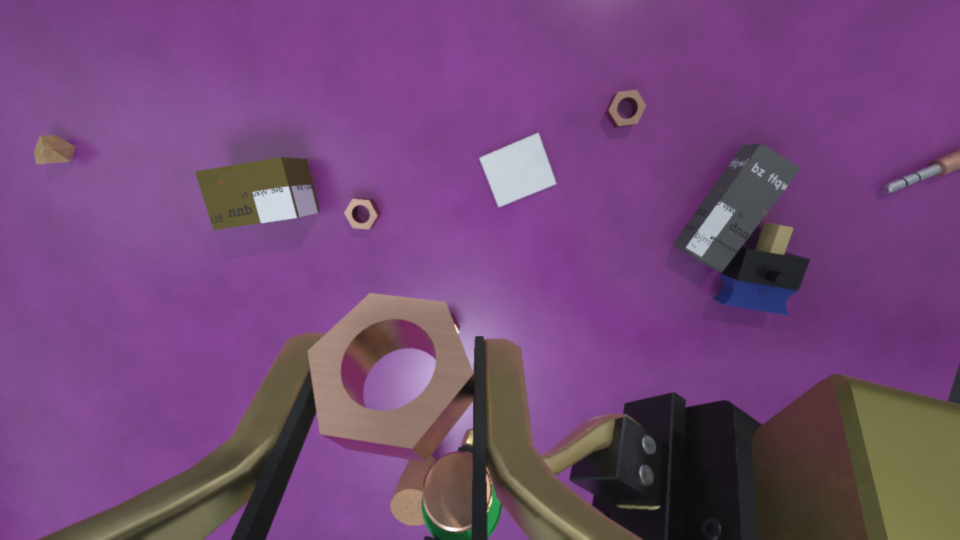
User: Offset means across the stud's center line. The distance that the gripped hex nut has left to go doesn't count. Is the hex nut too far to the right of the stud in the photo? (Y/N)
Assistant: N
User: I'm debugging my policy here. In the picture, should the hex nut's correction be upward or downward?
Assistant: Downward
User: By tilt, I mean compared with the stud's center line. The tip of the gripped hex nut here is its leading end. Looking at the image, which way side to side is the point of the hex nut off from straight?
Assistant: Right
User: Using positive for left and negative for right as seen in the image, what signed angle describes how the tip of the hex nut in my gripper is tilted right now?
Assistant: -2°
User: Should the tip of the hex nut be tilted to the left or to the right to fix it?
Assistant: The tip should be tilted to the left.
